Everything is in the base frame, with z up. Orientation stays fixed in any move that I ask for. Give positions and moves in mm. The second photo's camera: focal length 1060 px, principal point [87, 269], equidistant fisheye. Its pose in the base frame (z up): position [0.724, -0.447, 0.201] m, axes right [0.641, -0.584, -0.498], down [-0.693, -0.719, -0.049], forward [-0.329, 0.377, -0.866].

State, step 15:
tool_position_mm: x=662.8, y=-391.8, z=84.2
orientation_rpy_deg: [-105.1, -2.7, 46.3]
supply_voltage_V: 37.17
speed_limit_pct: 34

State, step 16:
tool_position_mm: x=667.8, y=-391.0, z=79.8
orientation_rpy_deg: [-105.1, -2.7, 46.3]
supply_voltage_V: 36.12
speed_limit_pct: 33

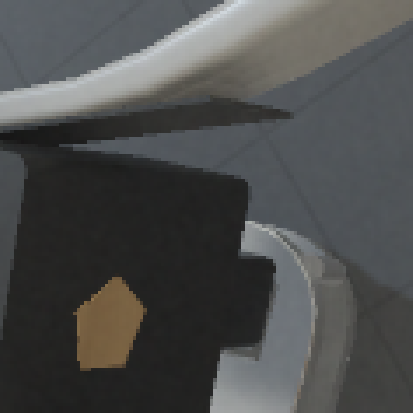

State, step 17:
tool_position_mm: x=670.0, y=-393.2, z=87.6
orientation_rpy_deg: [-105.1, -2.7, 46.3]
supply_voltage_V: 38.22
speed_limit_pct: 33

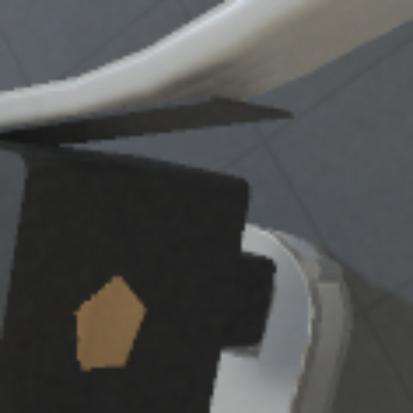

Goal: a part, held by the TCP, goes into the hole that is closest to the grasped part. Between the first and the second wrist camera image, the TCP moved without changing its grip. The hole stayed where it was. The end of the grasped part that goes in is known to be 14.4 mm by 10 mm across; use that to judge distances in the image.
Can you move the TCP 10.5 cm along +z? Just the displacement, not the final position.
x=0.0, y=0.0, z=105.0
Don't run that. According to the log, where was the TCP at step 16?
x=667.8, y=-391.0, z=79.8
